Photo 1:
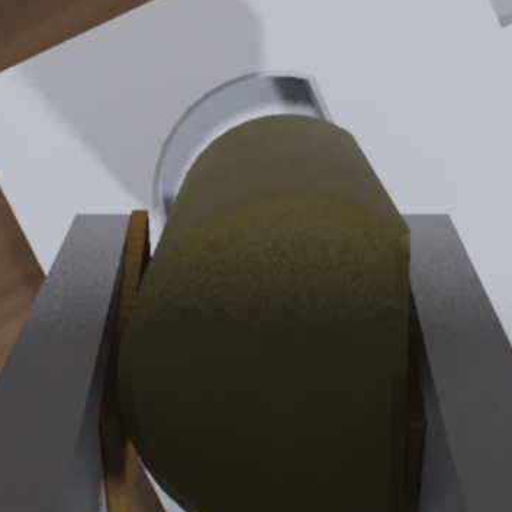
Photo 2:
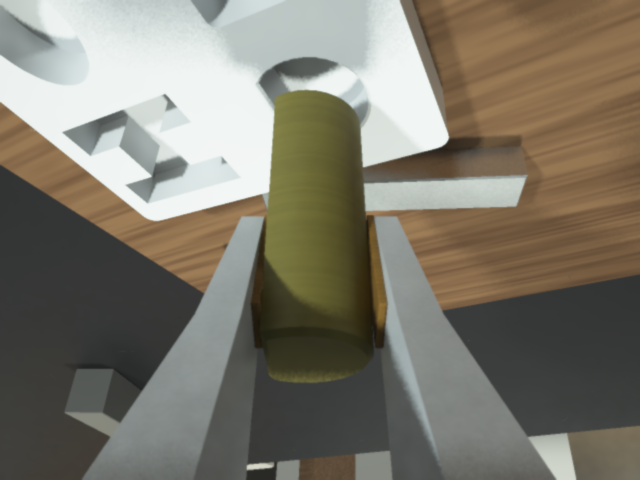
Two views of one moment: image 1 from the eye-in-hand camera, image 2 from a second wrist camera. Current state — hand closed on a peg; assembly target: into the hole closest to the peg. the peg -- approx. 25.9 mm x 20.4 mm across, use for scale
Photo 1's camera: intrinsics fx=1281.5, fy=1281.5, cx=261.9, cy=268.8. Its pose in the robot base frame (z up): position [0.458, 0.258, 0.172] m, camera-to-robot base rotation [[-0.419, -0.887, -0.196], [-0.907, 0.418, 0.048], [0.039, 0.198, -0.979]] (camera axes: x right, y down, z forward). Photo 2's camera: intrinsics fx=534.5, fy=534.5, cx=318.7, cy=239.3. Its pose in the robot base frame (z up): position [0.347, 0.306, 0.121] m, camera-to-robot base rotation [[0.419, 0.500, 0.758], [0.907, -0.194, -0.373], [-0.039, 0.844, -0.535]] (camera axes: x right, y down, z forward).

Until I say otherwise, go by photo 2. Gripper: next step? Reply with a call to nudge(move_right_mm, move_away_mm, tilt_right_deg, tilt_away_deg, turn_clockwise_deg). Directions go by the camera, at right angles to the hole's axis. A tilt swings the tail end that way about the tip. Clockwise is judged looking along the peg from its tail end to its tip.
nudge(0.5, 1.8, -2, 1, -25)
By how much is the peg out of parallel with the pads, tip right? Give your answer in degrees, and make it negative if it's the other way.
0.0
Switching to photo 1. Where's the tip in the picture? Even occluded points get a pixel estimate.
(286, 225)
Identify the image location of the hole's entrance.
(279, 198)
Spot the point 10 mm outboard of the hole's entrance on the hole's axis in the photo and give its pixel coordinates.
(283, 210)
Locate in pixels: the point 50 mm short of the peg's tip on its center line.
(298, 343)
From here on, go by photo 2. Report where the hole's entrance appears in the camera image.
(311, 106)
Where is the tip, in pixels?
(308, 127)
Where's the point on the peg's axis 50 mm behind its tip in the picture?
(305, 311)
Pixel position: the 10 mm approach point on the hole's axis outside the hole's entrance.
(309, 134)
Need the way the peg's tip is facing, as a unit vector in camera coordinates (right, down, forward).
[0.00, -0.83, 0.55]
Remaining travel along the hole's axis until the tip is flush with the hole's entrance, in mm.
9 mm
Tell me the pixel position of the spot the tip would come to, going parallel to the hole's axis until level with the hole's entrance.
(309, 100)
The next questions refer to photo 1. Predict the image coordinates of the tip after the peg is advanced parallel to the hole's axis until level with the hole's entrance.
(282, 212)
